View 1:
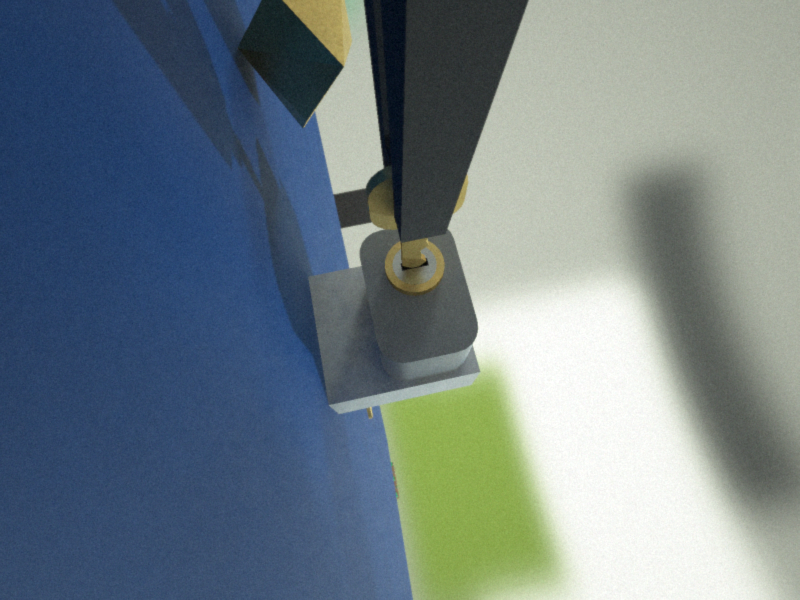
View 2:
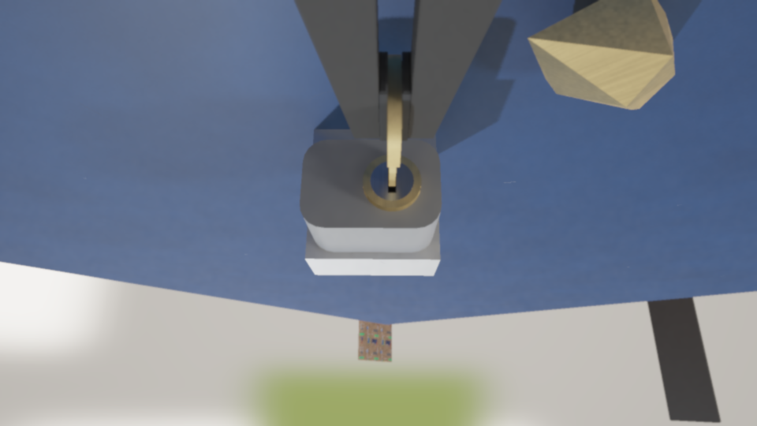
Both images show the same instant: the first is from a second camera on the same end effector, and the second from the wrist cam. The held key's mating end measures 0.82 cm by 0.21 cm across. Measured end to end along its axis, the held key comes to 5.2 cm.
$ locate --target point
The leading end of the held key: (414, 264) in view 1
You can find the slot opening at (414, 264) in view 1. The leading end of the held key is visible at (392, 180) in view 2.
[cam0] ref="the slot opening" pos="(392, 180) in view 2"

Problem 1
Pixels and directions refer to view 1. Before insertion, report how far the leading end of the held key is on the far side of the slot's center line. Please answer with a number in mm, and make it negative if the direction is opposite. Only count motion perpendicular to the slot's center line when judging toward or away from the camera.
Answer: 0.0
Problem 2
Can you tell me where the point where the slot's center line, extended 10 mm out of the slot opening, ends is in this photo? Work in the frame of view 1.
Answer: (415, 250)
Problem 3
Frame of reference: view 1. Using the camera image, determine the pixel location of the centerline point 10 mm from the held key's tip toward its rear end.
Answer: (414, 250)
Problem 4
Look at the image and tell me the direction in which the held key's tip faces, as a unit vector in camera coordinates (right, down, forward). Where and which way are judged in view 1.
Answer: [0.02, 0.35, 0.94]
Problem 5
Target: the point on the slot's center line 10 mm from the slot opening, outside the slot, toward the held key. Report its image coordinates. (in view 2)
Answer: (392, 166)
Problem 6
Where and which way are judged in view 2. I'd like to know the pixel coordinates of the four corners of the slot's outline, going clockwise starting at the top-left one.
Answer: (388, 168), (396, 168), (396, 192), (387, 192)
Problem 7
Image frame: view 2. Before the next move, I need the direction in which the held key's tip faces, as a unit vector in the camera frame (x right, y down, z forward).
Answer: [0.02, 0.35, 0.94]
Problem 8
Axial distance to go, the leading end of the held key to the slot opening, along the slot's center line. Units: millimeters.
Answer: 0.2 mm
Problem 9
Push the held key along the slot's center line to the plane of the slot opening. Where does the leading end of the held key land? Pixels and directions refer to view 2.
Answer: (392, 180)
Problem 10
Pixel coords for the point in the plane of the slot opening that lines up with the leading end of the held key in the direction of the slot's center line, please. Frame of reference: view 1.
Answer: (414, 264)
